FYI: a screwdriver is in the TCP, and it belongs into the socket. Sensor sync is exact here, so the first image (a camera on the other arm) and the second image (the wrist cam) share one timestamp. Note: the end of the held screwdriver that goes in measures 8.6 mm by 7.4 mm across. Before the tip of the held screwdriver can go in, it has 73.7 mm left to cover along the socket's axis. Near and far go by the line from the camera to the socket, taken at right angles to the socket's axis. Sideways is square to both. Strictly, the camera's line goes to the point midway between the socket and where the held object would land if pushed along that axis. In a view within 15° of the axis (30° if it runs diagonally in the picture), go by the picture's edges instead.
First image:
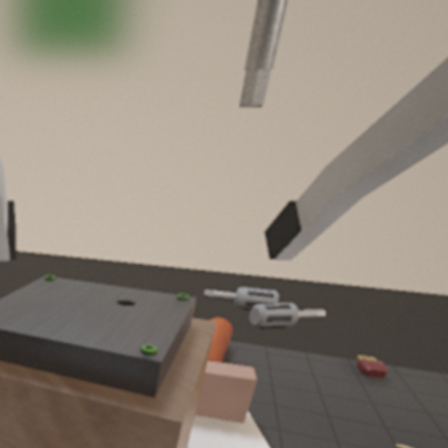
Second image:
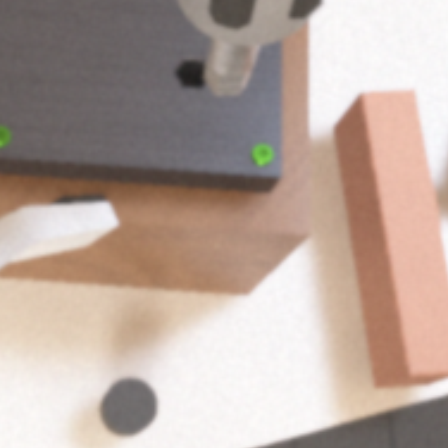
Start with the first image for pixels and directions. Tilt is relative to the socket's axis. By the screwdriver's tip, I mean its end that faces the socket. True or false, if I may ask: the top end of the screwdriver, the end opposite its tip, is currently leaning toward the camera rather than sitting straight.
True
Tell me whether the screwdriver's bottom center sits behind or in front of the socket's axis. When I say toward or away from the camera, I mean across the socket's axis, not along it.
in front
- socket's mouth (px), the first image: [125, 302]
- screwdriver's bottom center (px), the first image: [250, 107]
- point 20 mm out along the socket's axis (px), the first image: [131, 258]
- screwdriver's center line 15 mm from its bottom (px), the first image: [262, 50]
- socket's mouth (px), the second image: [192, 72]
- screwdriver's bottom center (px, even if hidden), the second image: [226, 78]
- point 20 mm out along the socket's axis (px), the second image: [205, 39]
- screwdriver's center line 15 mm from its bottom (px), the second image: [234, 42]
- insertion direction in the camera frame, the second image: [0.00, 0.29, 0.96]
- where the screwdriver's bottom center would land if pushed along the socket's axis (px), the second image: [171, 196]
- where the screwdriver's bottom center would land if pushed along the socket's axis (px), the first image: [204, 318]
